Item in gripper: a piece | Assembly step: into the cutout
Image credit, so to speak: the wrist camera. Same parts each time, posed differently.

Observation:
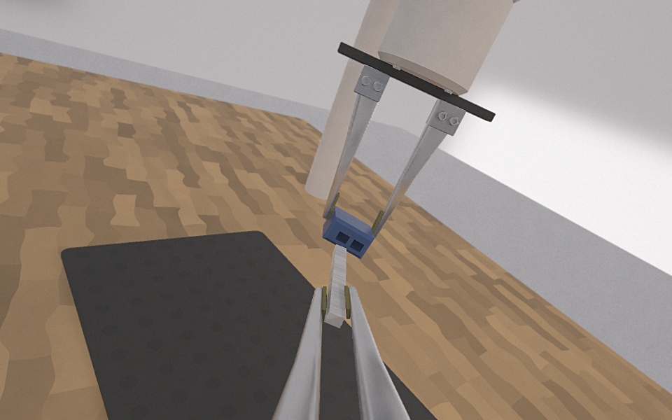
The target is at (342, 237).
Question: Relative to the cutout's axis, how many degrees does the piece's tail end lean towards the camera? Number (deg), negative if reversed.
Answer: 1.9
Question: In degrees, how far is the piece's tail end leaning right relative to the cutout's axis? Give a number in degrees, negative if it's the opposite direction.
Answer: -2.3
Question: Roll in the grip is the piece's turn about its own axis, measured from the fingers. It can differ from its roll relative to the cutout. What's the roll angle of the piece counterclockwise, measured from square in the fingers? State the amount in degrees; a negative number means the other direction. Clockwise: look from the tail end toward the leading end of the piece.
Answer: -25.6
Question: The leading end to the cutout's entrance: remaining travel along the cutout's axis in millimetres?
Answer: 13 mm

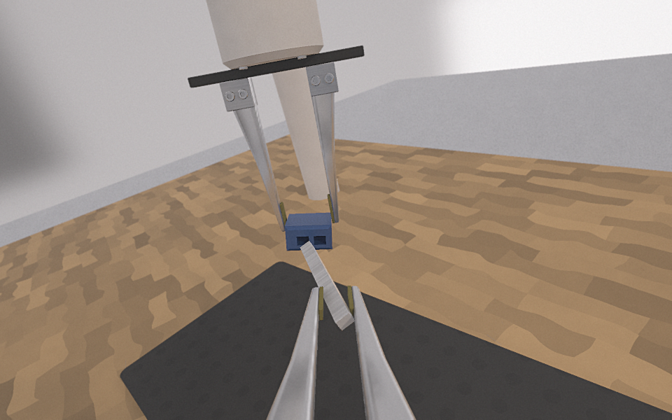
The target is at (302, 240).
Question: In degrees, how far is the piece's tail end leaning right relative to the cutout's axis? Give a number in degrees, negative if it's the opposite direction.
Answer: 14.1
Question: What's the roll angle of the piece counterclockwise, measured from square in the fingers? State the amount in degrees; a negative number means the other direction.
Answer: 31.3
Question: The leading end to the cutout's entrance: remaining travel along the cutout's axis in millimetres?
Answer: 12 mm

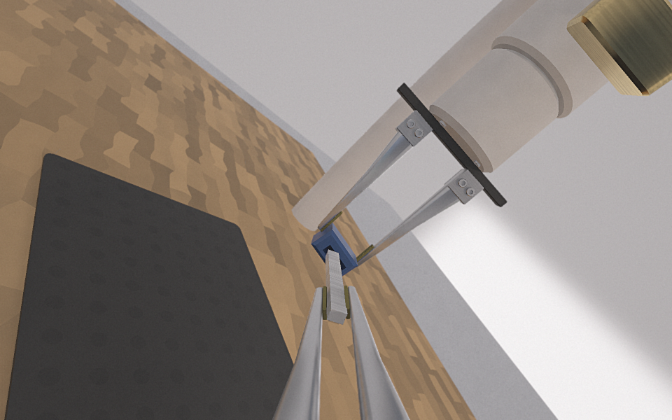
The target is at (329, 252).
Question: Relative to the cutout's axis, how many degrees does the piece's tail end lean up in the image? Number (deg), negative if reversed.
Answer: -2.8
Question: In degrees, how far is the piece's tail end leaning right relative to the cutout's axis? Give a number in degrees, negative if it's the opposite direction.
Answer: 2.0
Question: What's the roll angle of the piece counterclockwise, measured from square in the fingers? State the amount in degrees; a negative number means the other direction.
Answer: -22.3
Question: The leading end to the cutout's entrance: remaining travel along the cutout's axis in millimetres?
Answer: Hard to tell from nearly end-on: roughly 0 to 15 mm. A look from the side would help.
